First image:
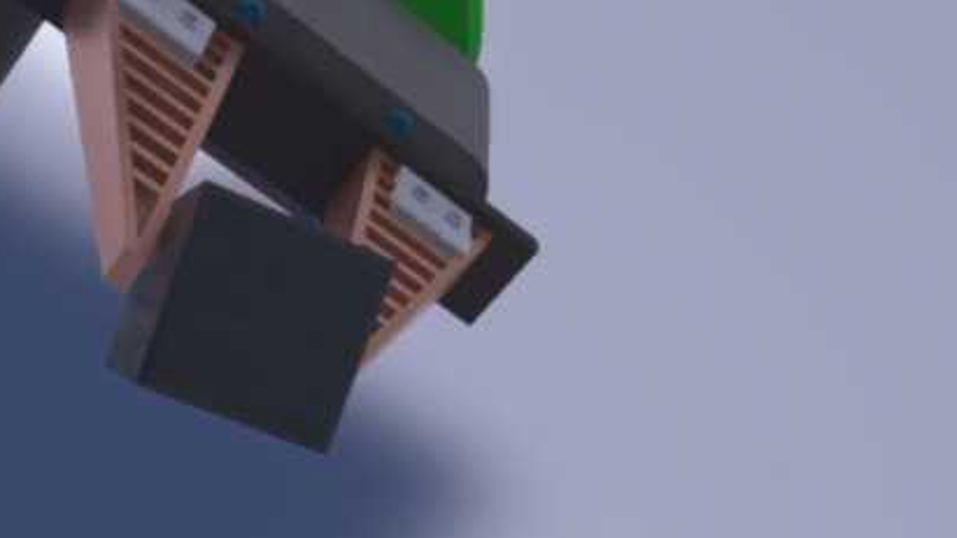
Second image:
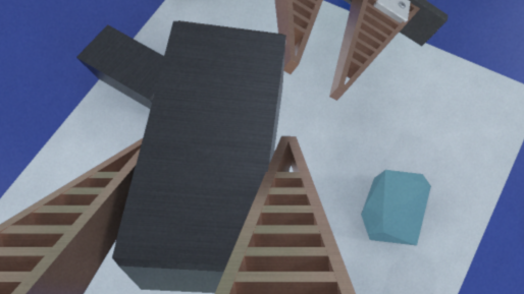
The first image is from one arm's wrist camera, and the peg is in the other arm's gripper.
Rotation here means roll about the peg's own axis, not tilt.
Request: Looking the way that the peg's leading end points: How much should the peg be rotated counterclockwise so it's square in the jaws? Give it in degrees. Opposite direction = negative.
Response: 12
